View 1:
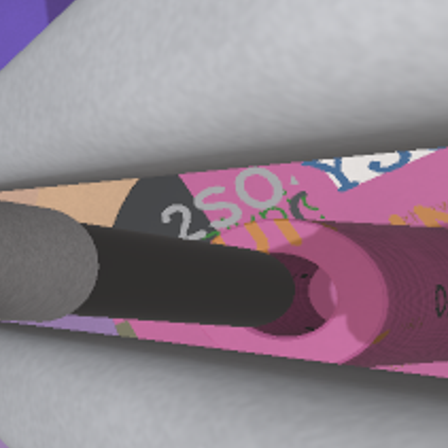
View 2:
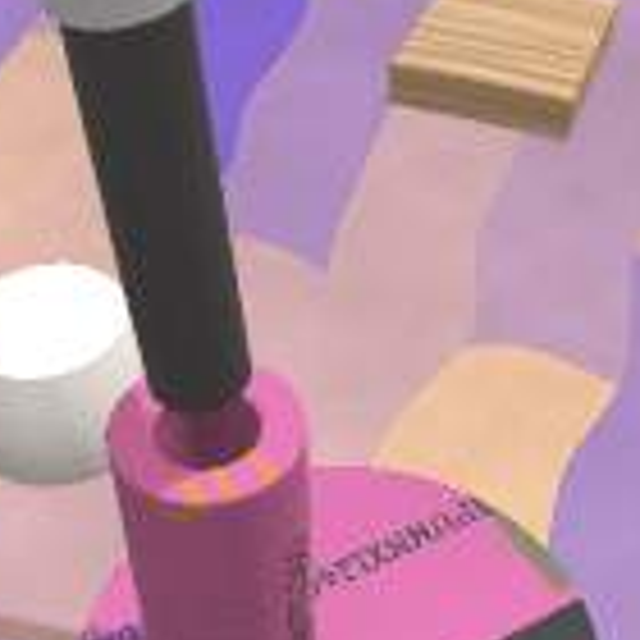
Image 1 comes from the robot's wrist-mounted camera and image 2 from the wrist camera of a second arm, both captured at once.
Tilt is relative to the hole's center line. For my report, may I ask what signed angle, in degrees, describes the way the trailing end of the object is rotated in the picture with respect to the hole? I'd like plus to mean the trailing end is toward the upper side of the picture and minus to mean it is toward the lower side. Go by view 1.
+3°
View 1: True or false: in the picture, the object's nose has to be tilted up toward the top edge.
True
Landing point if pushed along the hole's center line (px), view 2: [205, 431]
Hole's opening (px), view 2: [205, 425]
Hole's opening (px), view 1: [277, 294]
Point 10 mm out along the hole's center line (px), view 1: [243, 294]
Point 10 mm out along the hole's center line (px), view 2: [199, 369]
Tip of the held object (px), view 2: [199, 373]
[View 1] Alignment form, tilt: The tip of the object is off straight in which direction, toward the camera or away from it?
The tip is off straight by 4° away from the camera.
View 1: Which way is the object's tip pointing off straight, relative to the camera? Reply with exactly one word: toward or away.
away
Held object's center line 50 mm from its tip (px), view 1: [58, 267]
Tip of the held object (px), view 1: [241, 287]
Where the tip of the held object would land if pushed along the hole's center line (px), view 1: [277, 287]
